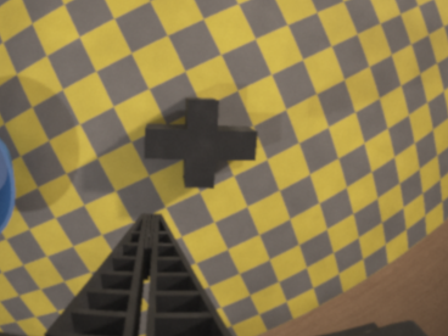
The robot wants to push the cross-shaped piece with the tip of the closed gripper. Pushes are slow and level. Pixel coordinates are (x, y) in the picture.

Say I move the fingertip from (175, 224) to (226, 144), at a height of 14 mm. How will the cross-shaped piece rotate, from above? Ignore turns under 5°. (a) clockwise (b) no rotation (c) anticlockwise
c
